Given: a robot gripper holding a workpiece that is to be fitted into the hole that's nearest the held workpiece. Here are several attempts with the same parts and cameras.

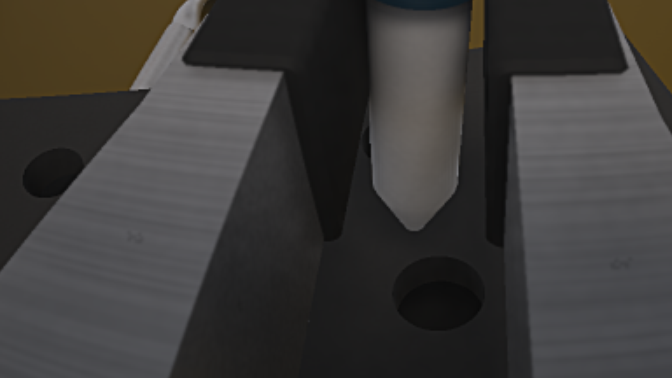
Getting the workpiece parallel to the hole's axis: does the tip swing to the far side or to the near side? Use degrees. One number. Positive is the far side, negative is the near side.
-1
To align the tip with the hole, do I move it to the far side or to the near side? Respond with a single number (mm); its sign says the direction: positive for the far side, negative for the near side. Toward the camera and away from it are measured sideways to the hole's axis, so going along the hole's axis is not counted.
-4.8
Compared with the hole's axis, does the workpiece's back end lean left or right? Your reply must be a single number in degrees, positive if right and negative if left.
4
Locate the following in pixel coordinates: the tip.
(414, 223)
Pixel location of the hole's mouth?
(438, 292)
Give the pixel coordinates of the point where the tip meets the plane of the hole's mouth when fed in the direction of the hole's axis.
(418, 262)

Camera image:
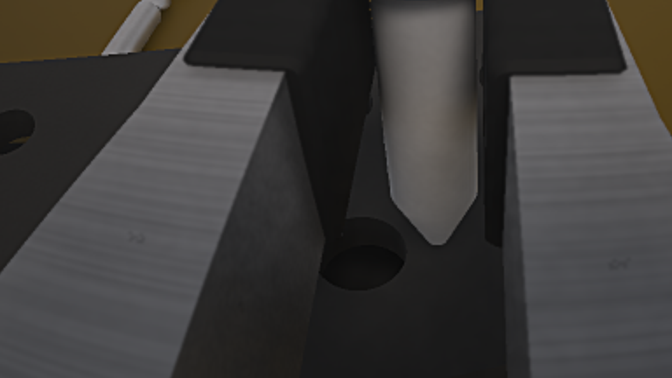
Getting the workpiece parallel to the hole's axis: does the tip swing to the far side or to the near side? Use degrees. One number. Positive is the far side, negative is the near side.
4
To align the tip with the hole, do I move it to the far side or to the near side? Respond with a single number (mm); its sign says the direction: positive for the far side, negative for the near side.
2.0
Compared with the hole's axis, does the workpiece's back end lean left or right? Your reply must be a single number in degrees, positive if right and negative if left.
0
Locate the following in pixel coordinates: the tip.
(437, 237)
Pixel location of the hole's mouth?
(359, 252)
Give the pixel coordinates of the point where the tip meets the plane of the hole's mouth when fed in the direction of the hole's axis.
(438, 256)

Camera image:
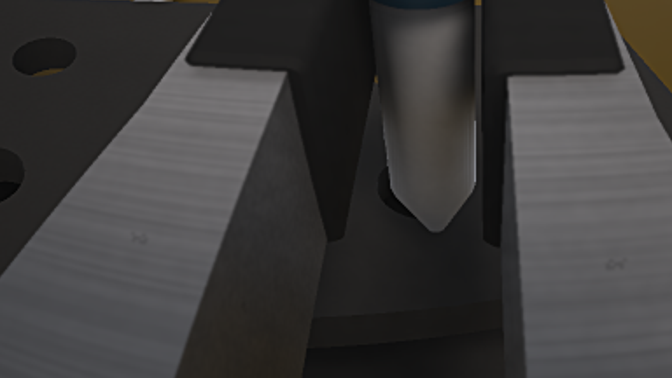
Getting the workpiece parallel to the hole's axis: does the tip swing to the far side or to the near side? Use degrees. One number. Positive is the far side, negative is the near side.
-6
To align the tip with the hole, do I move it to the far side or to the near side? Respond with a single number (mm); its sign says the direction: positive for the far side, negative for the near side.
6.5
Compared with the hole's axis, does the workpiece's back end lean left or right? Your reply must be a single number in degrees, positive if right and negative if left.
-7
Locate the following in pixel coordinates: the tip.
(435, 224)
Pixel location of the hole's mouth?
(421, 186)
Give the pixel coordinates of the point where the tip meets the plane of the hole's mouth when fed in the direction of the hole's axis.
(435, 226)

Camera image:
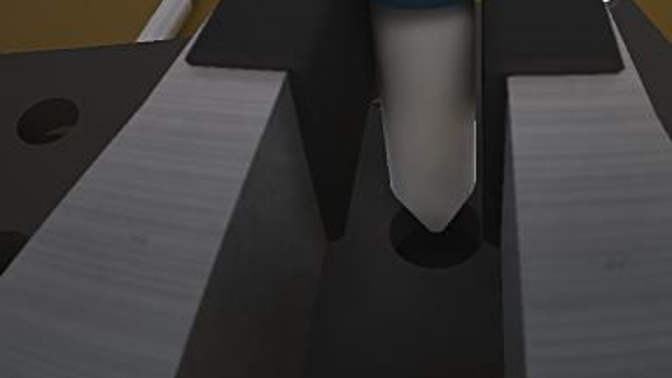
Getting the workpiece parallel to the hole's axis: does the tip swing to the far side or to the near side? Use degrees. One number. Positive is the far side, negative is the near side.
0
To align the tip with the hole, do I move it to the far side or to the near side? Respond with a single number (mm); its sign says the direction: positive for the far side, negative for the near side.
0.0
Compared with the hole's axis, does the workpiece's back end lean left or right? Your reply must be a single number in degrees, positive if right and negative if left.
0
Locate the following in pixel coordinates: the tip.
(435, 224)
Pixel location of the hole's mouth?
(436, 230)
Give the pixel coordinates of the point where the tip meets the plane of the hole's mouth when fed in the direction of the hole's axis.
(436, 230)

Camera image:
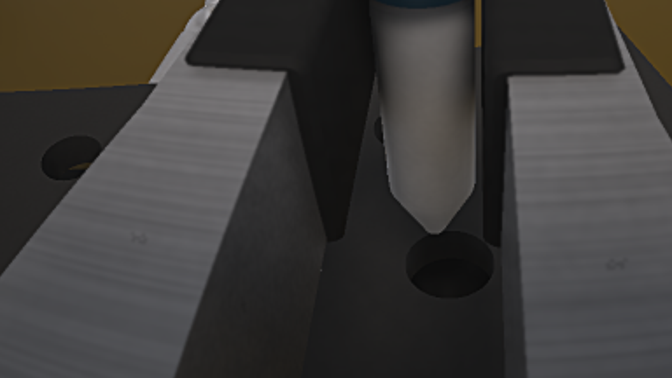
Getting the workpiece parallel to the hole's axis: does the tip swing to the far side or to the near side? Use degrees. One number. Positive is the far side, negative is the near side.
-3
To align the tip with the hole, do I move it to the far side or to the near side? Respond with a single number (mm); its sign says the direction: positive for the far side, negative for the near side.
0.6
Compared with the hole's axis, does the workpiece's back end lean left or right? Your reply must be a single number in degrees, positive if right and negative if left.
0
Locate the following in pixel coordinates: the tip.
(434, 226)
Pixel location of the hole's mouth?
(449, 263)
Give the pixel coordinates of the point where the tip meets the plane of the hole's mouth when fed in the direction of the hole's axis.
(437, 267)
